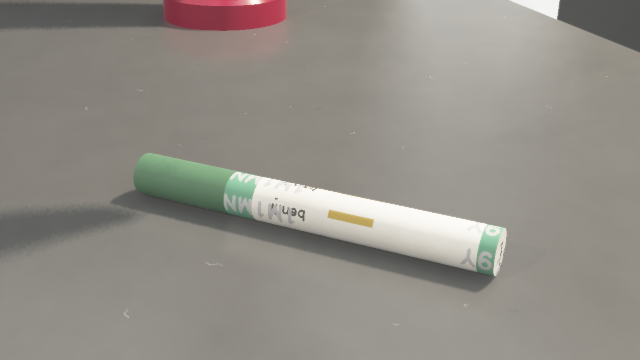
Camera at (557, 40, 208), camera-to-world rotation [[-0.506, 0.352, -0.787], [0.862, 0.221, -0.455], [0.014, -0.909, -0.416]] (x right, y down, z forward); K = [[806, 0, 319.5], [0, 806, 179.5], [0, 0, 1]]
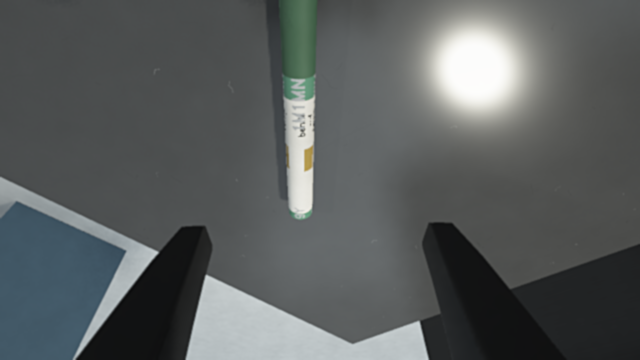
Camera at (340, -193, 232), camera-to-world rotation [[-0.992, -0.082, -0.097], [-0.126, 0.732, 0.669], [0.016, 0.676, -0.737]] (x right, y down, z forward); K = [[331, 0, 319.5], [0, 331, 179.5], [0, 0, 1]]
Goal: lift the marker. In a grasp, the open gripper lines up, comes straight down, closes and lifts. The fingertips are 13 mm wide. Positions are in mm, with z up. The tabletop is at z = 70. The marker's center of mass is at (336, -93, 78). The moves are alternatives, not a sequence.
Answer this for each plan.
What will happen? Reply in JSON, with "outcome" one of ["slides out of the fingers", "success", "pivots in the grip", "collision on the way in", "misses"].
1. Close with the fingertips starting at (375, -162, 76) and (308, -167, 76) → {"outcome": "success"}
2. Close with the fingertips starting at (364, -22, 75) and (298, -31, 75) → {"outcome": "success"}
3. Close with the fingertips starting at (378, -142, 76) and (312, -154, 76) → {"outcome": "success"}
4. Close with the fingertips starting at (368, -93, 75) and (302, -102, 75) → {"outcome": "success"}
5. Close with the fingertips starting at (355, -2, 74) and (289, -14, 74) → {"outcome": "misses"}
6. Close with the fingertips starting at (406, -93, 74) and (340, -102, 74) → {"outcome": "collision on the way in"}
